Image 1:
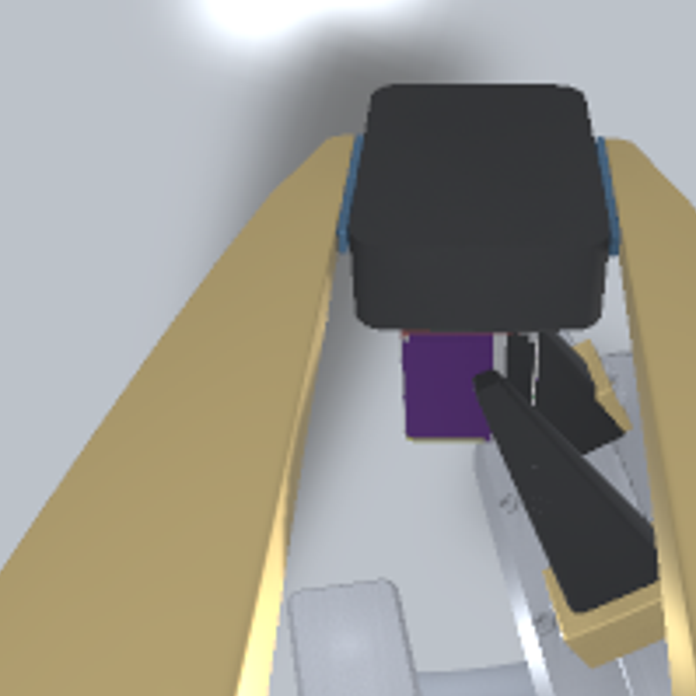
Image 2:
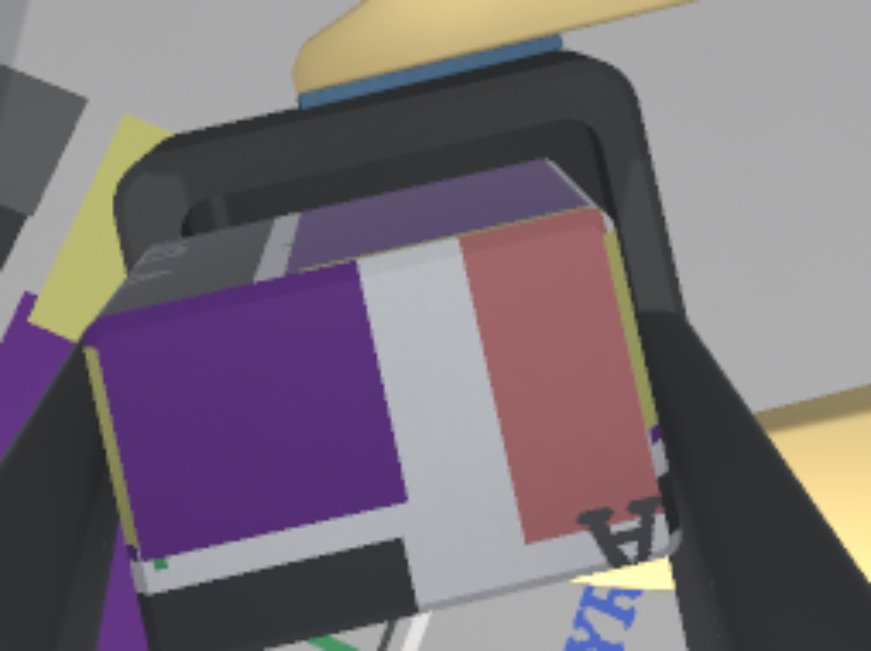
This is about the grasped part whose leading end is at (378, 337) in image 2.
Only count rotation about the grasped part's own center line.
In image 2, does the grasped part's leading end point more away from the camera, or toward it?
away
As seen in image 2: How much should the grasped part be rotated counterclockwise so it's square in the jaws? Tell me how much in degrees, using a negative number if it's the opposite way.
-11
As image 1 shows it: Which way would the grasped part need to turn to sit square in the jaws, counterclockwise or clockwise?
counterclockwise
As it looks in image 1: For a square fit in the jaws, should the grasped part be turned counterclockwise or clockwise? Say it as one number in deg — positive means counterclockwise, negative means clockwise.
11
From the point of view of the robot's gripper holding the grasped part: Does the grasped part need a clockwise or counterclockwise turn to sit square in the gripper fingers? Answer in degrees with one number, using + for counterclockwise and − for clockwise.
-11
